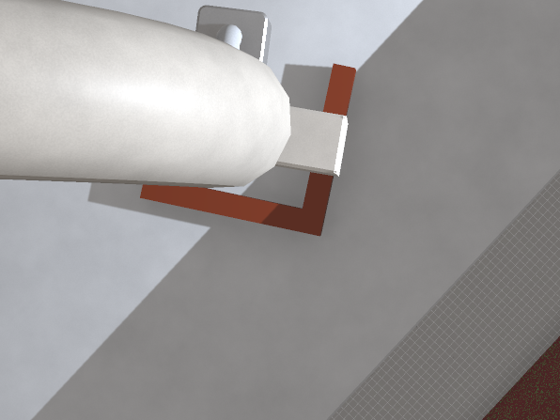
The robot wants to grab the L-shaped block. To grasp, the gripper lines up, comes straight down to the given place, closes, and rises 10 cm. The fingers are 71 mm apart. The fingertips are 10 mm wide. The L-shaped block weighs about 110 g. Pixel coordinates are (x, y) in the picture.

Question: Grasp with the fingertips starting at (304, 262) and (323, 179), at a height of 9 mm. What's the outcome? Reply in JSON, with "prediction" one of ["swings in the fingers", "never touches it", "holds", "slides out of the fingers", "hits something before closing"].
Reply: {"prediction": "hits something before closing"}
